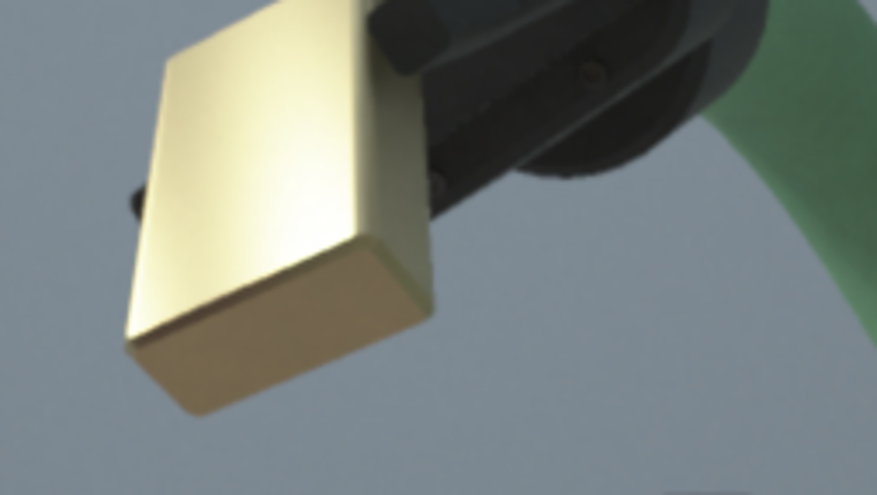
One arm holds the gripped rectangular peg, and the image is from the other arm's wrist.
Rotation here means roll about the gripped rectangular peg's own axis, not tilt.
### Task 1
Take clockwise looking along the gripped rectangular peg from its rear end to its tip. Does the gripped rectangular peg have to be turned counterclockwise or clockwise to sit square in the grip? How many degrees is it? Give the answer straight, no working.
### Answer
clockwise, 11°
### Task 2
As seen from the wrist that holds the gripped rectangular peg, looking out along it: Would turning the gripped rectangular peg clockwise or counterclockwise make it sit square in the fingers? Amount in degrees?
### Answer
clockwise, 11°
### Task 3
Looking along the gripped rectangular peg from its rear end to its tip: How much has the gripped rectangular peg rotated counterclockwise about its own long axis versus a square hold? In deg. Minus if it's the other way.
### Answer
+11
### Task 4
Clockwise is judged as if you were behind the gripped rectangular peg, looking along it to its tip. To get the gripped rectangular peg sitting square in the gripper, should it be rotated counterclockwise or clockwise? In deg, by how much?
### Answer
clockwise, 11°
